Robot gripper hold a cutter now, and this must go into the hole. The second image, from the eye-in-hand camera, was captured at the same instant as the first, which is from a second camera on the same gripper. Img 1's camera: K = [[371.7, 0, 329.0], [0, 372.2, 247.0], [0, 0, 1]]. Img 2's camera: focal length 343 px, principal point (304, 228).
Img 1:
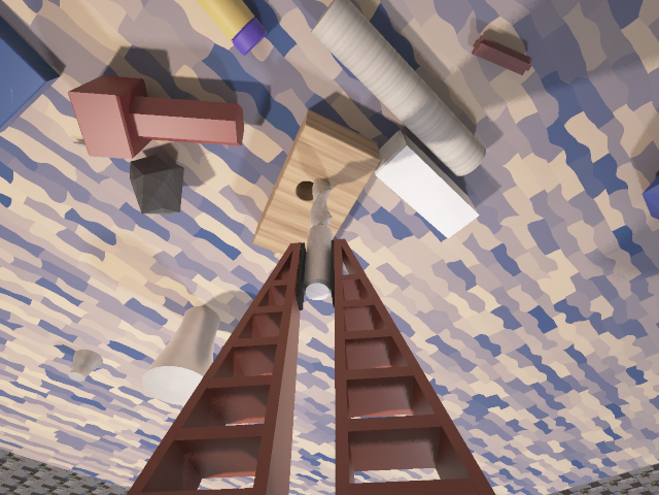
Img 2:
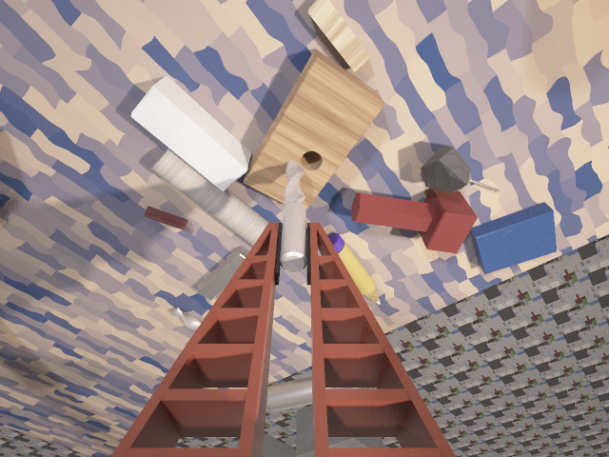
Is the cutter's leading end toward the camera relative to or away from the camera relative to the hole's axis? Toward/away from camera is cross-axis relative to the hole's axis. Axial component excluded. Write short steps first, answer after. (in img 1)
Img 1: leading end at (322, 184), hole at (307, 191)
Img 2: leading end at (295, 166), hole at (311, 161)
Let g be the gap along the axis, d the offset away from img 1's camera, and s the offset to the right in img 1
s ≈ 9.0 mm
In img 1 it looks -4.7 mm out along the axis: 0.48 g + 0.88 d - 0.04 s = -4.7
In img 2 it looks 2.5 mm out along the axis: 0.44 g - 0.87 d - 0.23 s = 2.5
Solving: g = 0.3 mm, d = -5.1 mm
So: Toward
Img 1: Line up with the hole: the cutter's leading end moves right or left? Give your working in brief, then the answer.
Leading end at (322, 184), hole at (307, 191)
Gap along the axis ≈ 0.2 mm
Pushed straight in, it lands at (322, 184)
Its miss has a component of 15.3 px right
Scale that way ≈ 1.71 px/mm
Offset = 15.3 / 1.71 = 8.9 mm
So: Left
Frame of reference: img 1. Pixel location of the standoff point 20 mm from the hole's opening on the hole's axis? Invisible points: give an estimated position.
(305, 208)
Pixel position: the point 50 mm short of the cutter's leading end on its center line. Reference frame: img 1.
(320, 234)
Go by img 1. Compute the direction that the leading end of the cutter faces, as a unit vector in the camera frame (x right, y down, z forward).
[0.01, -0.60, 0.80]
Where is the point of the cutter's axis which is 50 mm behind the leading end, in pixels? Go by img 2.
(294, 211)
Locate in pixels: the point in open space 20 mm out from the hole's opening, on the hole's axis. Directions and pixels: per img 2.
(312, 177)
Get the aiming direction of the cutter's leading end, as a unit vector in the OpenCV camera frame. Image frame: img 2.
[-0.01, -0.60, 0.80]
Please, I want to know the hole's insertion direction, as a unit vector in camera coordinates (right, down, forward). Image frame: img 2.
[-0.01, -0.60, 0.80]
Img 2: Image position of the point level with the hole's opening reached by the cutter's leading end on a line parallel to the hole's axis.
(295, 166)
